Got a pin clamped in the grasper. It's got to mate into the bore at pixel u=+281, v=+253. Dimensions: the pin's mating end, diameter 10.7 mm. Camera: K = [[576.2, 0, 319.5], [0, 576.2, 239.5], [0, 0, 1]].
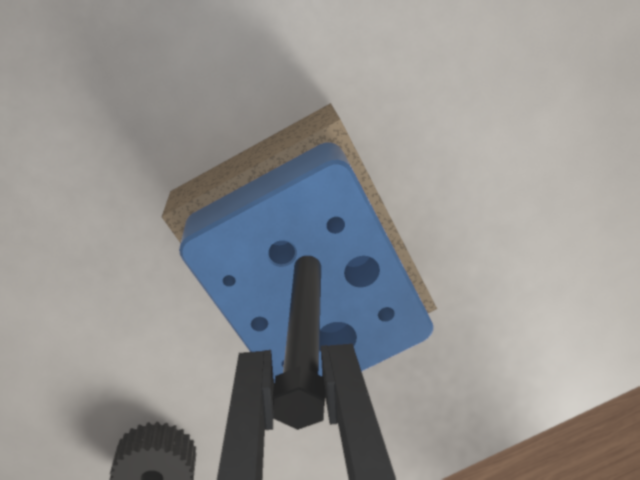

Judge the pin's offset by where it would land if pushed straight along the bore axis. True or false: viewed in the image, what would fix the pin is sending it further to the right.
False

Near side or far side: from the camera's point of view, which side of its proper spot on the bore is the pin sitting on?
Near side

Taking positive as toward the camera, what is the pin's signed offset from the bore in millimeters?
+9 mm

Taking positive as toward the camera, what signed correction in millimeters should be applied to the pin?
-9 mm

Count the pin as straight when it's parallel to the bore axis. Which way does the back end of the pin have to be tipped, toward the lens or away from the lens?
Toward the lens

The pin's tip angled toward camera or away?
toward

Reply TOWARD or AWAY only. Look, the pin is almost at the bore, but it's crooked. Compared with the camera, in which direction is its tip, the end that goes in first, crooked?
TOWARD

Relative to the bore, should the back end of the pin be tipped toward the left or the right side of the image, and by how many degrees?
Toward the right side, 8 degrees

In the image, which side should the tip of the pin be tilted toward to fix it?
Left

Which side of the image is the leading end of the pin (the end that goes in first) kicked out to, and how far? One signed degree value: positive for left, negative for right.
-8°
